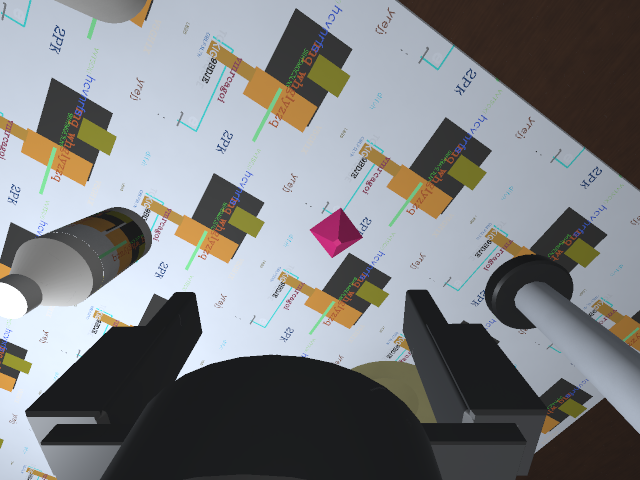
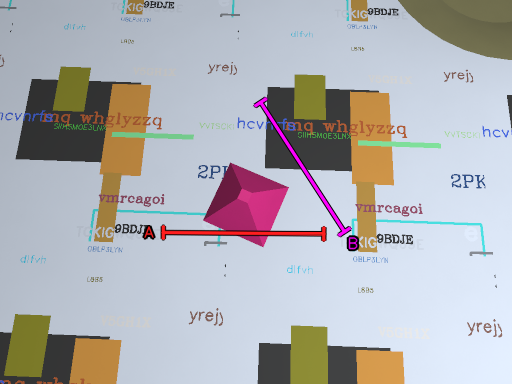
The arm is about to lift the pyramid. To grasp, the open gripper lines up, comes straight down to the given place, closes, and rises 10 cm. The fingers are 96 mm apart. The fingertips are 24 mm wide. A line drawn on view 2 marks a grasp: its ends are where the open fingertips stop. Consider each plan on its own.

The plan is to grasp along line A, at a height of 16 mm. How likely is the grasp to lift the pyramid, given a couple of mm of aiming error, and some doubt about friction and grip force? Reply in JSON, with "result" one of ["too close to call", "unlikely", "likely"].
{"result": "unlikely"}

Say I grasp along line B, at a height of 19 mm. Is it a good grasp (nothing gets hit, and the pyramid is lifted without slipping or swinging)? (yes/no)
no
